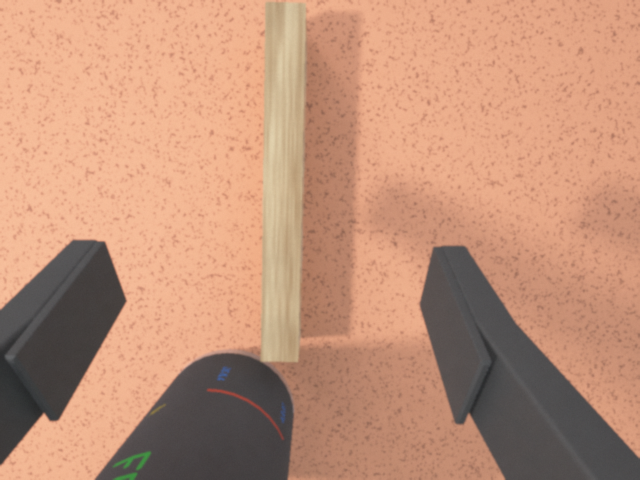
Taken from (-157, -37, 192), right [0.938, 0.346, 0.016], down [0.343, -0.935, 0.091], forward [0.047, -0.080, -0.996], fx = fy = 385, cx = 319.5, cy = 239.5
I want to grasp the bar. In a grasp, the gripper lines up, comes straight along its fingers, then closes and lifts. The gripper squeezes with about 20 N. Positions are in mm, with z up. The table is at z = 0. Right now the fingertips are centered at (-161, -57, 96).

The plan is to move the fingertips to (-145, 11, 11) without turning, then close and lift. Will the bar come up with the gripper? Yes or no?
No

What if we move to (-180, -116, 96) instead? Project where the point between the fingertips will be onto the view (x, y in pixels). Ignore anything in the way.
(127, 459)

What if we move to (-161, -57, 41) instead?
(288, 249)
